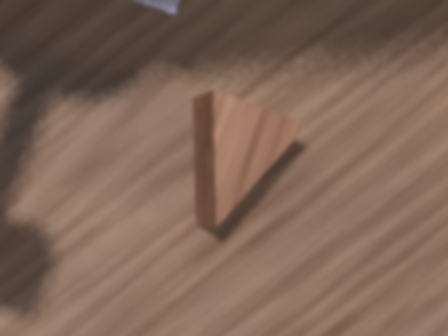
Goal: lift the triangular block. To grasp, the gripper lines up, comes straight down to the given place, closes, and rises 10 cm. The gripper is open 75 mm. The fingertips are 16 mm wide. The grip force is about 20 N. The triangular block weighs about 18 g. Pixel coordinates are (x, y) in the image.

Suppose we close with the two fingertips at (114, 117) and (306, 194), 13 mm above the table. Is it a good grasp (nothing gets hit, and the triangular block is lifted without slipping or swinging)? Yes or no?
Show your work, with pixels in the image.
Way in: clear.
The fingers overlap it by 27 mm from their tips.
Width at the pads: 29 mm
Once gripped, the pads press on it about 20° from head-on.
Weight: about 18 g
Center of mass: (233, 148), 5 mm horizontally from the middle of where it's gripped
The pads can hold that.
Answer: Yes
